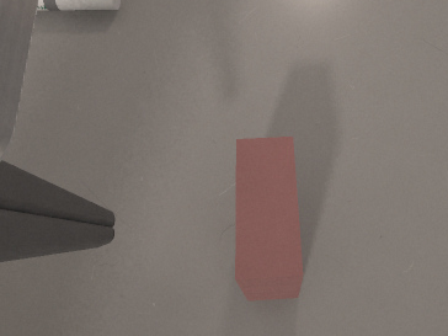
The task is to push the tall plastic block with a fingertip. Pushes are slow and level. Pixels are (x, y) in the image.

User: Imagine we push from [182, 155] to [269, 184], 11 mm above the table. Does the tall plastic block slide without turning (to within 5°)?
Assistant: No
